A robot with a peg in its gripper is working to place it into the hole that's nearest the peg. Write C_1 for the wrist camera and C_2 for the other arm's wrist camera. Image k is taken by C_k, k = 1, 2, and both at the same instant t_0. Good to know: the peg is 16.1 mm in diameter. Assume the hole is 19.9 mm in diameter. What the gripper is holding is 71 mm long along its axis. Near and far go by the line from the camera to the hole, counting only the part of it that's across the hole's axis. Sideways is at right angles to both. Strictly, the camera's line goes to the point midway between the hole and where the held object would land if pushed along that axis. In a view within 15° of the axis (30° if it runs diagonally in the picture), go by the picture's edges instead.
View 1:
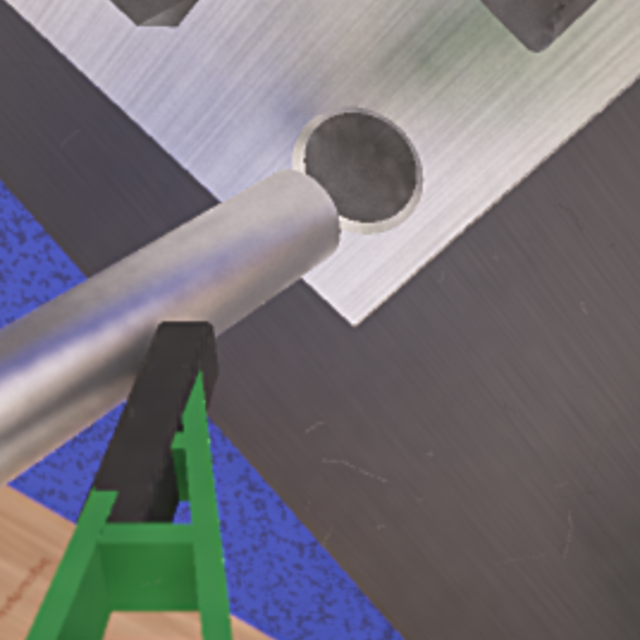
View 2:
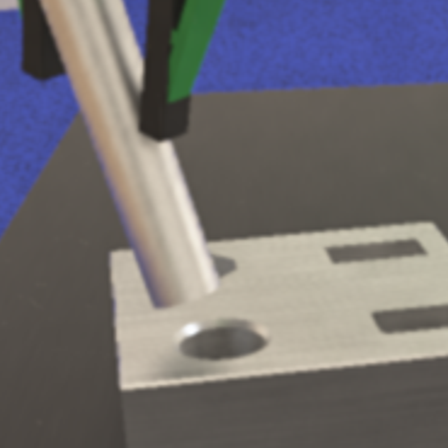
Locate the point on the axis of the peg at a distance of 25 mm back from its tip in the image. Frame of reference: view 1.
(189, 286)
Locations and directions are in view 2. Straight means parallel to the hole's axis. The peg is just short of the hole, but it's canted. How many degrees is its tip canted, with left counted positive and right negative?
-15°
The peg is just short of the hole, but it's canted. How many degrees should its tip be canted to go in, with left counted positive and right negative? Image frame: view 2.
+15°
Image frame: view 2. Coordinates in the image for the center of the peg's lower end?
(186, 295)
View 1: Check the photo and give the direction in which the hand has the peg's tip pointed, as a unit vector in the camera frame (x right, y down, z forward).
[0.54, -0.41, 0.73]
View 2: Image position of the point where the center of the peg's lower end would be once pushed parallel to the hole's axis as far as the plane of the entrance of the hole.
(190, 338)
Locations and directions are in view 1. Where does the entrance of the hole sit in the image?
(357, 172)
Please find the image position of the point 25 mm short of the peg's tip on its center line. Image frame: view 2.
(148, 189)
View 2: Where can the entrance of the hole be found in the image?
(221, 338)
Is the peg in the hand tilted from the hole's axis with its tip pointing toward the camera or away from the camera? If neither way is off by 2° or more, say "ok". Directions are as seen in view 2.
toward
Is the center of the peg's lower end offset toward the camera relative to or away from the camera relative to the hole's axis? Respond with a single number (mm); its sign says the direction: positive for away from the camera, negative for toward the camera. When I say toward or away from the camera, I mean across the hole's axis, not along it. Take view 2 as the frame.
1
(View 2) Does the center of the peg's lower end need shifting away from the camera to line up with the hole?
no
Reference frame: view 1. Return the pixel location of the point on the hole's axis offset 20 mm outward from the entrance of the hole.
(315, 223)
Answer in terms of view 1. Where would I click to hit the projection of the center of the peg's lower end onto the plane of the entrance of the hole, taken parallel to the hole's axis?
(322, 189)
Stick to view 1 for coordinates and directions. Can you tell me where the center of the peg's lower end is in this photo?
(300, 216)
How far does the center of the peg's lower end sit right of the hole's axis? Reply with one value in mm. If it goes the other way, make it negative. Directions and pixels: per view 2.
-7
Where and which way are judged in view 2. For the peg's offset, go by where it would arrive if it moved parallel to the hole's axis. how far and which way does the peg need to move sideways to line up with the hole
7 mm right
